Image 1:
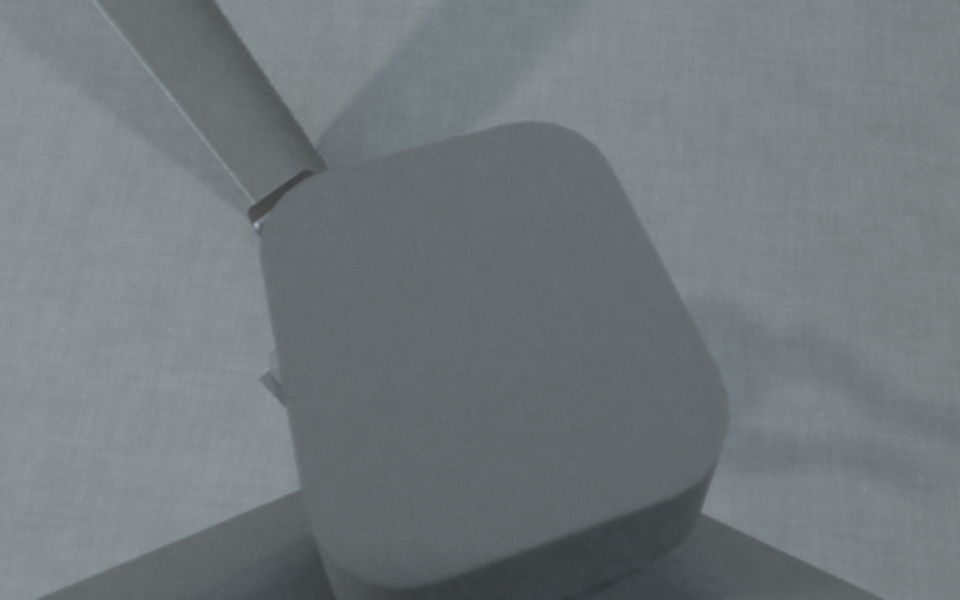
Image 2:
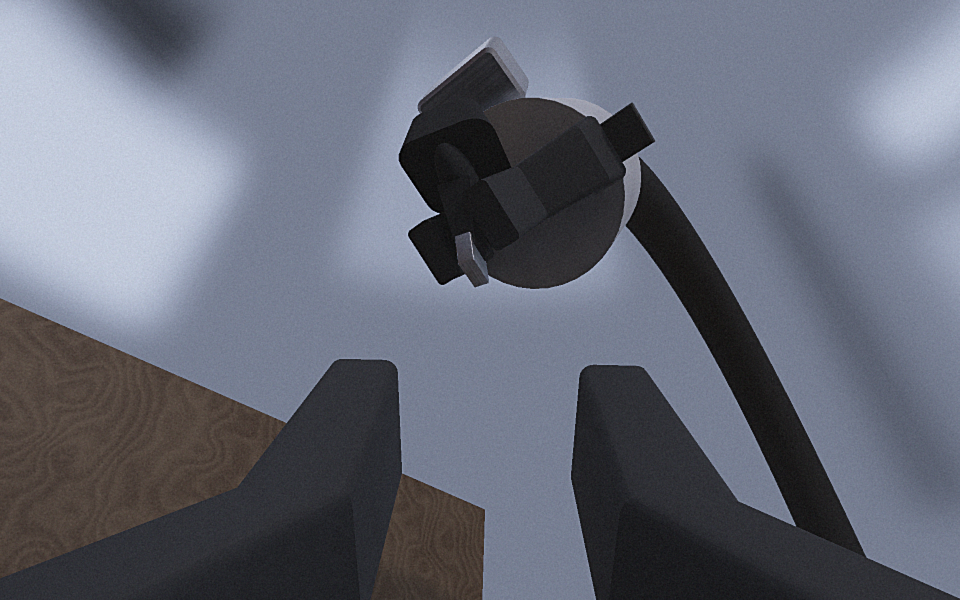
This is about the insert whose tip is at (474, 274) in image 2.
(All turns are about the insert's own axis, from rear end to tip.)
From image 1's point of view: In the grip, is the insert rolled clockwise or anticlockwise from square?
Anticlockwise
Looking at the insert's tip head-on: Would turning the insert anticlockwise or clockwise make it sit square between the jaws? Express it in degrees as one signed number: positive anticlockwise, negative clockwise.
19.6
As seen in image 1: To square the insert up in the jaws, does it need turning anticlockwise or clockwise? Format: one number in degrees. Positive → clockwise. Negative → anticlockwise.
19.6
